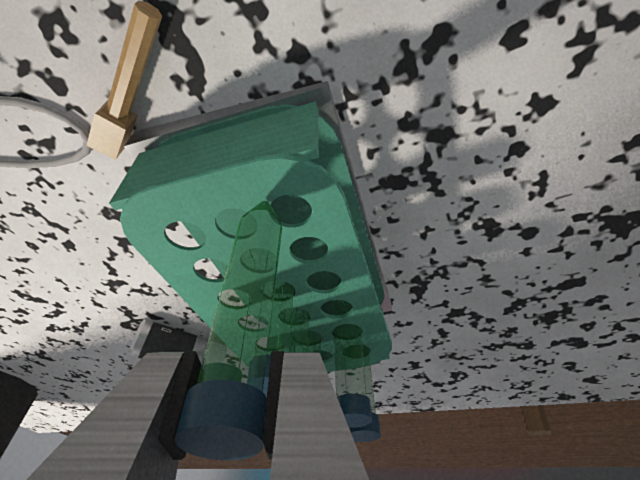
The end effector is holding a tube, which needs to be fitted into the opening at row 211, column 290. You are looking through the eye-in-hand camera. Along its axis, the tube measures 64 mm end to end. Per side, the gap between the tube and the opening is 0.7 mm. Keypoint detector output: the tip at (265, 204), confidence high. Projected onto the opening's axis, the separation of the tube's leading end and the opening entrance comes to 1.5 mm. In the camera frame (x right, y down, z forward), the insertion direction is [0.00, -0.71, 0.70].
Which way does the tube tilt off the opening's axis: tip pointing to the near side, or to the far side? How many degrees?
Far side, 4°
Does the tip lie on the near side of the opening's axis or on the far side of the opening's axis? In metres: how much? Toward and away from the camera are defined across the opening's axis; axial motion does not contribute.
Near side, 0.003 m
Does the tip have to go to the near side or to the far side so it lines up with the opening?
Far side
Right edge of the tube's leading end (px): (270, 205)
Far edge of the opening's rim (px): (288, 227)
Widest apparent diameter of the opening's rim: 44 px
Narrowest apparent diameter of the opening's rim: 33 px
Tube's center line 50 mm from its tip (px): (235, 361)
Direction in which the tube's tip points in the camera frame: [0.00, -0.65, 0.76]
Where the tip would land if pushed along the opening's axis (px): (265, 201)
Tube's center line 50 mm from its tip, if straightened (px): (239, 371)
